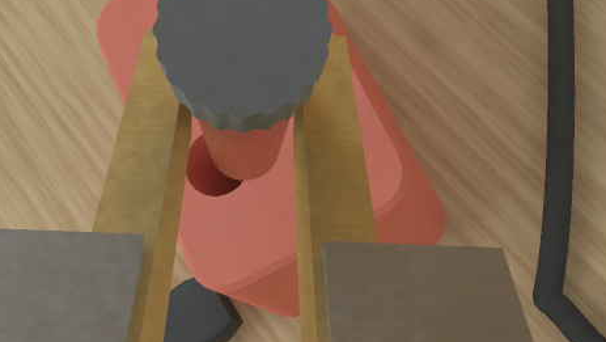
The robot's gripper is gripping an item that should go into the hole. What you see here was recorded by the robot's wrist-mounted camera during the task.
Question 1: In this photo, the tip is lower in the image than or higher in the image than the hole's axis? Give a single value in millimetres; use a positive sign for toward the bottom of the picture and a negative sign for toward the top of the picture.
4
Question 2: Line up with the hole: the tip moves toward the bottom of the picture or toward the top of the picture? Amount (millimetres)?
Up, 4 mm
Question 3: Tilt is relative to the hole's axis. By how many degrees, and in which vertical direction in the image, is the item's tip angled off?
10° up
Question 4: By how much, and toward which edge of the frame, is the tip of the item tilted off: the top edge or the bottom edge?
10° toward the top edge
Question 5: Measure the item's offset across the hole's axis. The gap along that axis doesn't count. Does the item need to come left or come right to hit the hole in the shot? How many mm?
Left, 14 mm
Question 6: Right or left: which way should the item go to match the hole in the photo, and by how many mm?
Left, 14 mm
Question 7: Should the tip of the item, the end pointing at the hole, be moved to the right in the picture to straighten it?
Yes
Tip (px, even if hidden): (244, 145)
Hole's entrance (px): (217, 162)
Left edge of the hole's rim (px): (185, 165)
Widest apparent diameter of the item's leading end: 63 px
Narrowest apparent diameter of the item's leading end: 63 px
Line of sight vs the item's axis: 7 degrees
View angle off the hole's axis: 26 degrees
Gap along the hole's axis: 22 mm
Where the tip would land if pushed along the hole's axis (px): (276, 171)
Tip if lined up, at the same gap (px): (180, 136)
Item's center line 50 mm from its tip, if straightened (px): (139, 61)
